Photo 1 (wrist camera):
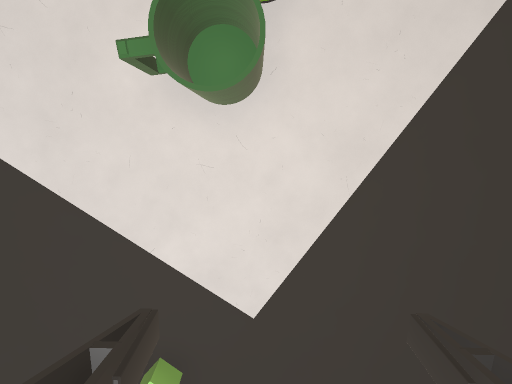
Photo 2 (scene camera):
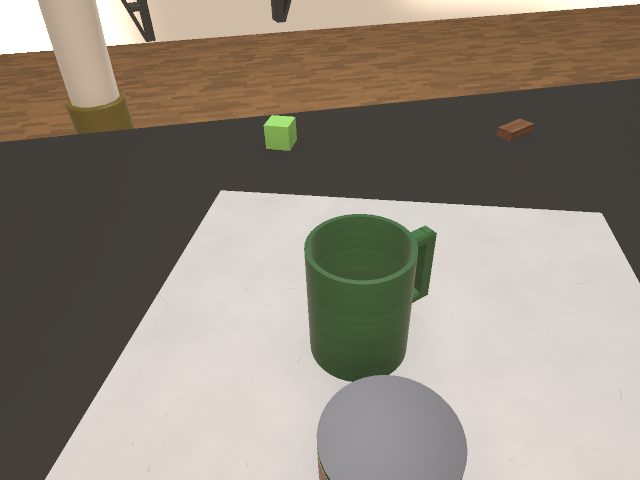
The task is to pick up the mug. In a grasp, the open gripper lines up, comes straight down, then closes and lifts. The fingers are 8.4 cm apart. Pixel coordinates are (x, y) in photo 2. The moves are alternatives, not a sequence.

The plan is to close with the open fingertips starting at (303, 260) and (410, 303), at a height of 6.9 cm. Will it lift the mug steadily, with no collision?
Yes.

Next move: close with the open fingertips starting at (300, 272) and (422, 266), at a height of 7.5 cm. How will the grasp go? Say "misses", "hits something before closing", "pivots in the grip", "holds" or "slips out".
holds

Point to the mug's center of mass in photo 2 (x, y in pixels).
(366, 300)

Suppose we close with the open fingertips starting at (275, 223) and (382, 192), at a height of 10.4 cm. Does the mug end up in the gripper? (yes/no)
no

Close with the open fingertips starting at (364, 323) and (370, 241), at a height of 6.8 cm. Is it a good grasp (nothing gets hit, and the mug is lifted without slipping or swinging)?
Yes

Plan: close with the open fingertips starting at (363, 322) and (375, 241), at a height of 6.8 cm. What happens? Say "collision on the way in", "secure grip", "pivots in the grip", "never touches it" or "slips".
secure grip

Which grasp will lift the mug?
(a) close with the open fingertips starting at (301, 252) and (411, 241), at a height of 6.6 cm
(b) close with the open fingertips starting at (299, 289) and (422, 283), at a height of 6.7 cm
(b)

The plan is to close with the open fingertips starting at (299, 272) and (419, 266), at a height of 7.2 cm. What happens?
It's held firmly, and lifts cleanly.
